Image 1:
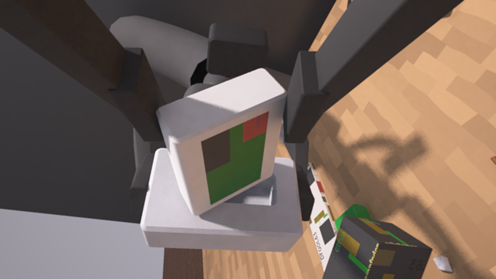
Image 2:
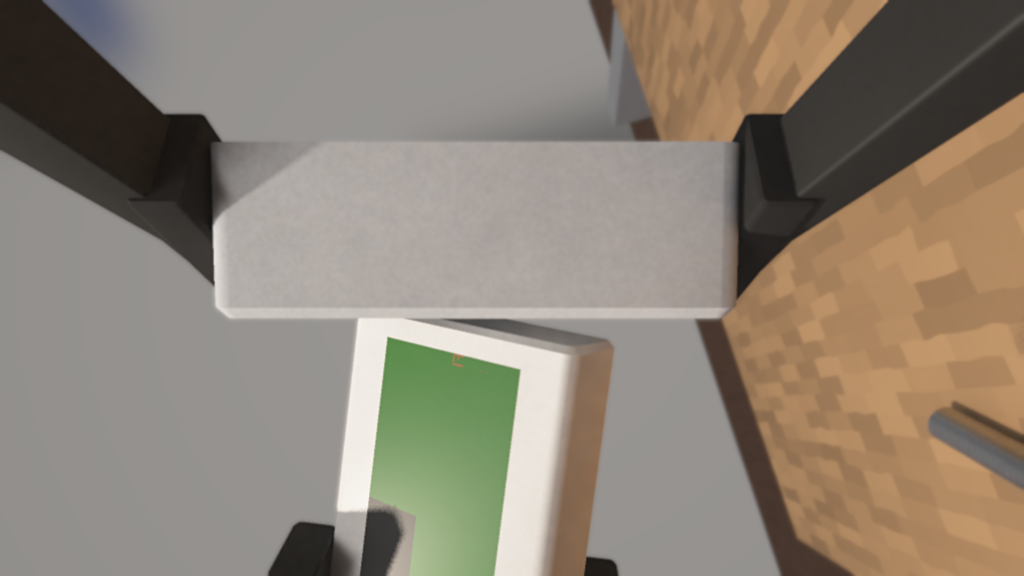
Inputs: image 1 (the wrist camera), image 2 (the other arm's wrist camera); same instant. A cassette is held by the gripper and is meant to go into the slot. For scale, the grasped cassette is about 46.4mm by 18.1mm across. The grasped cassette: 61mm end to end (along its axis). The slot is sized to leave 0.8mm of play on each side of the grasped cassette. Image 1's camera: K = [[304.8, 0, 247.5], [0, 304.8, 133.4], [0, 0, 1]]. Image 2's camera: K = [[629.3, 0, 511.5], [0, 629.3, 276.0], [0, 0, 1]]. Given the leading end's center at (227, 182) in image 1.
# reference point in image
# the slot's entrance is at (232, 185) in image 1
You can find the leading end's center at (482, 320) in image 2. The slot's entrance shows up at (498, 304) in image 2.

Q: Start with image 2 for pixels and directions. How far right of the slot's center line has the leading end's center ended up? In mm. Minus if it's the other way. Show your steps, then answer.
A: Leading end at (482, 320), slot at (498, 304)
Gap along the axis ≈ 2.9 mm
Pushed straight in, it lands at (482, 304)
Its miss has a component of 16.1 px left
Scale that way ≈ 5.51 px/mm
Offset = 16.1 / 5.51 = 2.9 mm
=> -2.9

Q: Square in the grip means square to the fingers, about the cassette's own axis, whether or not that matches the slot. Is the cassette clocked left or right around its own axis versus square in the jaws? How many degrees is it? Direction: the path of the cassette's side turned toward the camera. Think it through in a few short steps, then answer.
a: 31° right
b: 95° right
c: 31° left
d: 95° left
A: Across its leading end, its midline runs from (391, 301) to (593, 343)
Square in the fingers, that would run from (362, 305) to (602, 335)
So it's rolled about 31° left
=> c

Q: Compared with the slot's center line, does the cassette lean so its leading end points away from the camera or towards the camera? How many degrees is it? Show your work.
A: Leading end at (482, 320)
30 mm back along its center line: (462, 480)
If it were straight, that would be at (483, 481)
The difference has a component of 0.3 px towards the camera
At about 2.11 px/mm, that's 0.3 / 2.11 = 0.1 mm
Its tail end leans asin(0.1 / 30) = 0° that way
=> 0°

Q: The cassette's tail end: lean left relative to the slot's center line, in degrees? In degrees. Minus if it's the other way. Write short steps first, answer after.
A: Leading end at (482, 320)
30 mm back along its center line: (462, 480)
If it were straight, that would be at (483, 481)
The difference has a component of 20.4 px left
At about 5.42 px/mm, that's 20.4 / 5.42 = 3.8 mm
Its tail end leans asin(3.8 / 30) = 7° that way, so its leading end points right
=> 7

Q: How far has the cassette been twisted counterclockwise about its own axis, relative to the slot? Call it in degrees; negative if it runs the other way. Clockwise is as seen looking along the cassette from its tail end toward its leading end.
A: 31

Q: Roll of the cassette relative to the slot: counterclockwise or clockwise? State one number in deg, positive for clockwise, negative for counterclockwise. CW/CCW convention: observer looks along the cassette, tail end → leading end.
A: -31
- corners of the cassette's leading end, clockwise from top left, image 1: (181, 190), (255, 153), (271, 175), (195, 215)
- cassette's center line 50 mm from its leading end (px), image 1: (224, 120)
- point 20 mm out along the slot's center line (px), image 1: (237, 166)
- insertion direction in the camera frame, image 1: [-0.16, 0.60, 0.79]
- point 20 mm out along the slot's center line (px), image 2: (498, 412)
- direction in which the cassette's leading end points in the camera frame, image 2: [0.12, -0.99, -0.06]
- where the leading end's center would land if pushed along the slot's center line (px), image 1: (226, 184)
